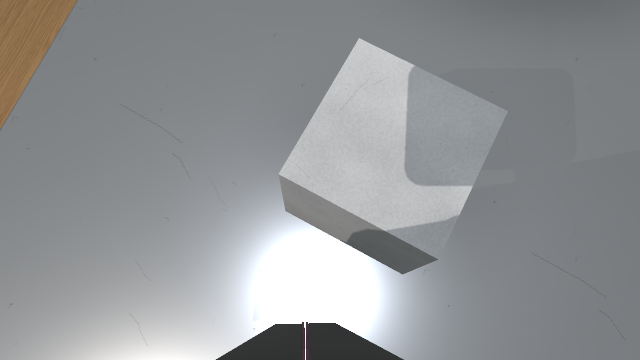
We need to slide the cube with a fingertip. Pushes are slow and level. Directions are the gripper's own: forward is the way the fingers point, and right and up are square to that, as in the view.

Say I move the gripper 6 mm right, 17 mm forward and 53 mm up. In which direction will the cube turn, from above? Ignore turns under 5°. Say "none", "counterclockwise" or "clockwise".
clockwise
